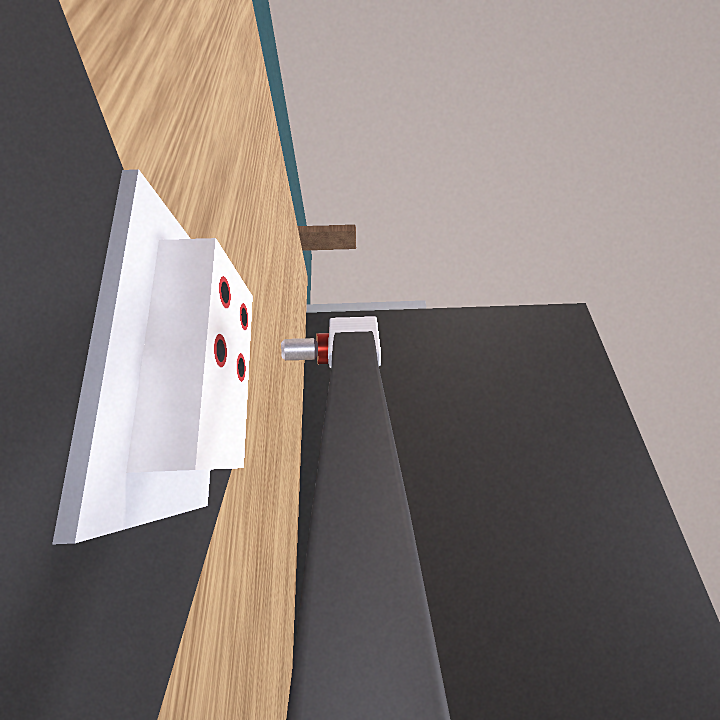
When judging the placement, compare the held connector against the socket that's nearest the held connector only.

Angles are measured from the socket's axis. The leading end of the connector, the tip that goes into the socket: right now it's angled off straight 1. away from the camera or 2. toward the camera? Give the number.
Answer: 2
